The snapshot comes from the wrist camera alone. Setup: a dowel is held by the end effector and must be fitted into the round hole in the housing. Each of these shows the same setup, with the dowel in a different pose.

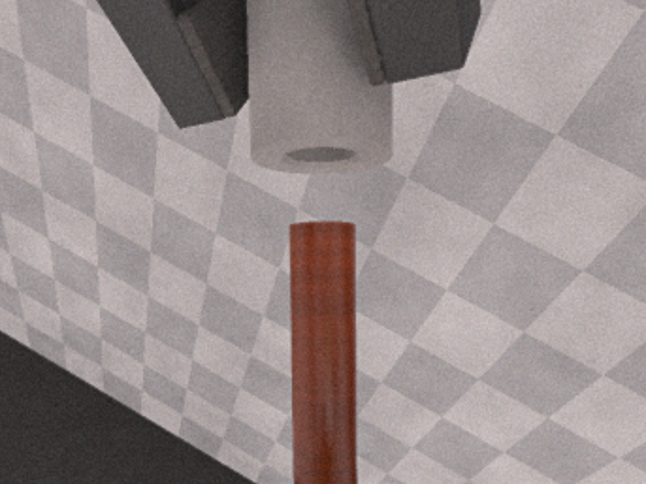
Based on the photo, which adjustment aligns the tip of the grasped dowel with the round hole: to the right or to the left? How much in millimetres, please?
0.0 mm

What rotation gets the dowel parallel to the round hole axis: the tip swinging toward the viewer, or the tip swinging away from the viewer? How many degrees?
0.0°

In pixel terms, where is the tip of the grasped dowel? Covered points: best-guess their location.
[322, 225]

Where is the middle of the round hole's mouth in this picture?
[321, 158]

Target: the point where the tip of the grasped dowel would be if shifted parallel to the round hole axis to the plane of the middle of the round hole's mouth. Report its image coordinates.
[321, 158]

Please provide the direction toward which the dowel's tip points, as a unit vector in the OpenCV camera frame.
[-0.01, -1.00, -0.08]

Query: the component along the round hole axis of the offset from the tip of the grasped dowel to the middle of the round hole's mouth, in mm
9.9 mm

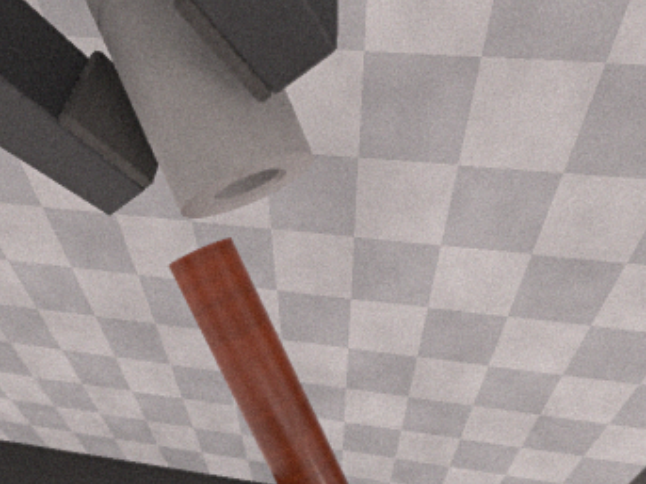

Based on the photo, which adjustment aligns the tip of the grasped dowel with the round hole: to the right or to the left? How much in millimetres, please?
Right, 10.3 mm

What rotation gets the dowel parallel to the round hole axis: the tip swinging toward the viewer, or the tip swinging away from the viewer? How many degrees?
Away, 3.4°

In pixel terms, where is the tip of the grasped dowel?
[200, 252]

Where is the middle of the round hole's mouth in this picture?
[248, 187]

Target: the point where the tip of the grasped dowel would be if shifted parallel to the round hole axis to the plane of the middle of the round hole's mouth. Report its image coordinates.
[183, 215]

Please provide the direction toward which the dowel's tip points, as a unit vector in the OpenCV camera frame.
[-0.42, -0.90, -0.13]

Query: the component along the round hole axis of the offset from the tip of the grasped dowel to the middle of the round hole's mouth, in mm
5.9 mm

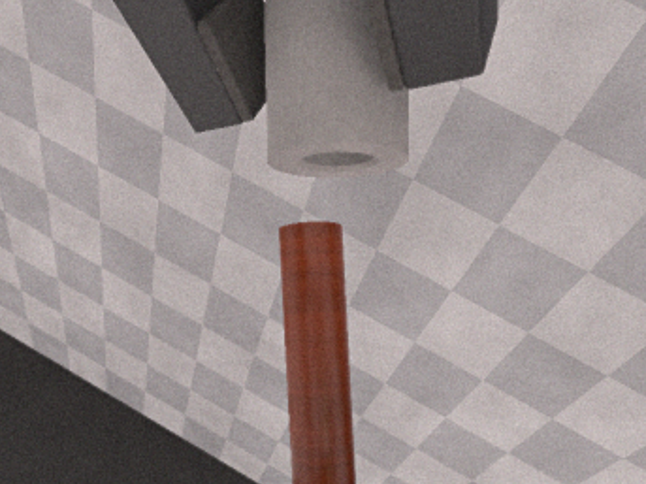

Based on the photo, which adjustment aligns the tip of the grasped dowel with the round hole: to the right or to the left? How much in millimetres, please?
Right, 4.3 mm

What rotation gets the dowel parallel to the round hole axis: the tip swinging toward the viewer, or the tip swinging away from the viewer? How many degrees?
Toward, 4.4°

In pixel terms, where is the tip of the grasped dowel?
[310, 228]

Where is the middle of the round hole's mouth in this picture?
[337, 162]

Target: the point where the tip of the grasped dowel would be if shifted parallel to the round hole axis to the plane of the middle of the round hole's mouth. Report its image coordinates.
[309, 167]

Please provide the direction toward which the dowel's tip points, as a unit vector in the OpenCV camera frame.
[-0.05, -1.00, -0.01]

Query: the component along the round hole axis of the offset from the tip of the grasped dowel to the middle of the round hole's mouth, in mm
9.3 mm

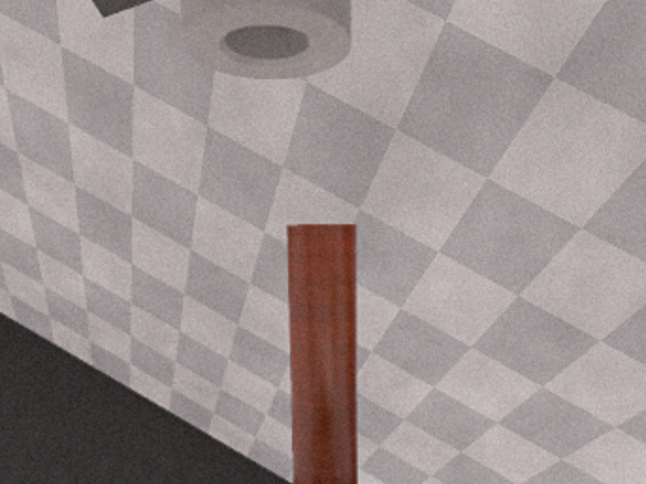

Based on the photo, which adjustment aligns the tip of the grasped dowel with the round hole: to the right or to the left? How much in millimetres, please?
Left, 6.8 mm

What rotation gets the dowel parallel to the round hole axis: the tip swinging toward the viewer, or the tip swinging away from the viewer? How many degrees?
Away, 2.9°

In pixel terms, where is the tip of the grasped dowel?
[321, 225]

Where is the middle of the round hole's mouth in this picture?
[267, 48]

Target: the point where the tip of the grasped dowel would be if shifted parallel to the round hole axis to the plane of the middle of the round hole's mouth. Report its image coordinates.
[319, 66]

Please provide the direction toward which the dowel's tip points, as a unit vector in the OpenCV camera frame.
[-0.02, -0.98, -0.17]

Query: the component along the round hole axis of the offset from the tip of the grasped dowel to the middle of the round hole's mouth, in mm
21.5 mm

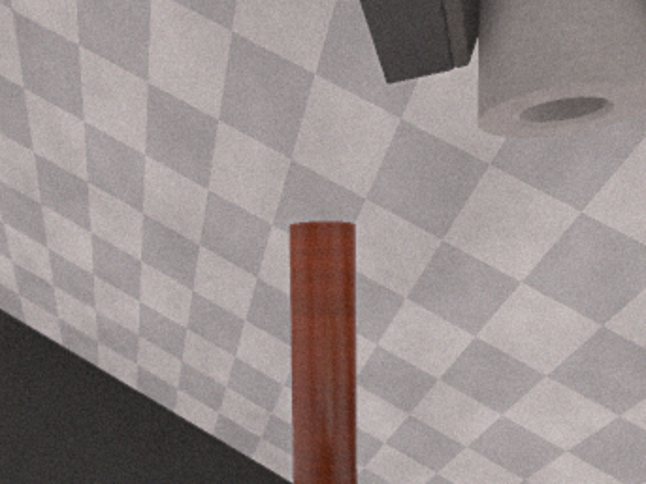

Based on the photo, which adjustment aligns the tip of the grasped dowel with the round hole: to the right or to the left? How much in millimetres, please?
Right, 32.7 mm

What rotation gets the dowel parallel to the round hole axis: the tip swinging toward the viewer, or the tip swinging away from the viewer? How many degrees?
0.0°

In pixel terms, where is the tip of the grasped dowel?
[322, 225]

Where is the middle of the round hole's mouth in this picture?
[561, 114]

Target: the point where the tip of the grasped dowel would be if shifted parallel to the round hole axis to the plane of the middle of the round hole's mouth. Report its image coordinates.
[321, 136]

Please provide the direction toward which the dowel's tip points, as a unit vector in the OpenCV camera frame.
[-0.01, -1.00, -0.08]

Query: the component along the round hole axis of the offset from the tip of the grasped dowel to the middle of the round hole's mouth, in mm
13.1 mm

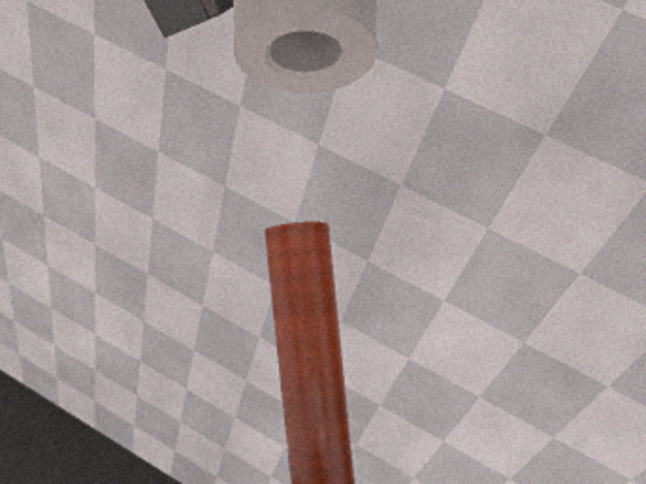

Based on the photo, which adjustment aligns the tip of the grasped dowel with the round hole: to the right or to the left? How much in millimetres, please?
Right, 1.6 mm

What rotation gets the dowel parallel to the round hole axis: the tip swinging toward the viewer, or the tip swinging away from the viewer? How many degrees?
Away, 4.5°

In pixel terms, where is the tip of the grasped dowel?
[296, 227]

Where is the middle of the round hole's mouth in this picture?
[305, 56]

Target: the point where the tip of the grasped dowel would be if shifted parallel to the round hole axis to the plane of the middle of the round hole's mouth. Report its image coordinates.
[295, 72]

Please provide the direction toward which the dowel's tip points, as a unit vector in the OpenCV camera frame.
[-0.10, -0.99, -0.04]

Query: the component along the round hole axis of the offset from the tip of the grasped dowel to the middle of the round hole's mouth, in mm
24.5 mm
